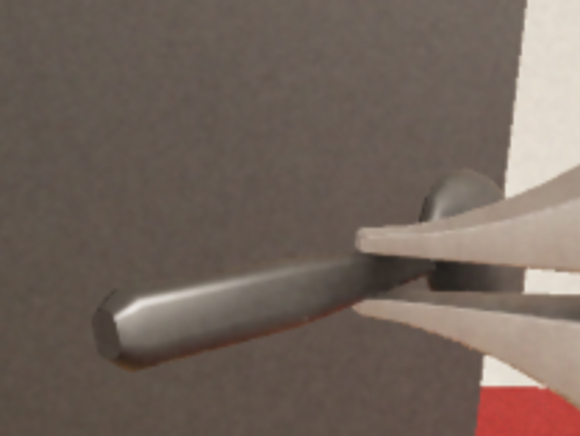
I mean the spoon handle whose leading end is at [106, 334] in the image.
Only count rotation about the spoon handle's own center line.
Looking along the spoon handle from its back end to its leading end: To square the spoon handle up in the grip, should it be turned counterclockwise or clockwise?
counterclockwise

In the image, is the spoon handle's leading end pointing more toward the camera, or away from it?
toward
